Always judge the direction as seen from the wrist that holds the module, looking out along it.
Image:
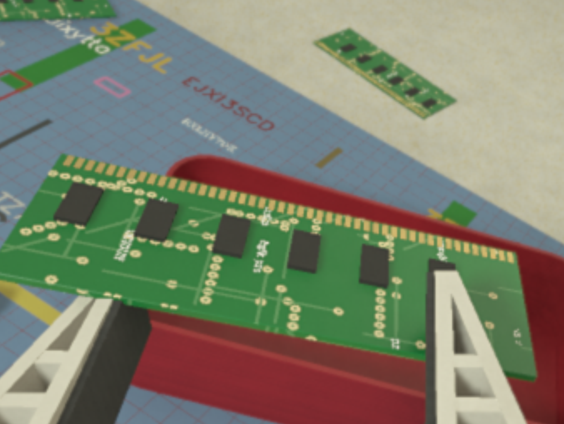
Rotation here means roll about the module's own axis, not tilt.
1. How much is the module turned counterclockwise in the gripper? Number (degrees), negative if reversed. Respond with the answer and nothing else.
-15

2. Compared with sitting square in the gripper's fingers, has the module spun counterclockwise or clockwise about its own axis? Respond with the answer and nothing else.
clockwise
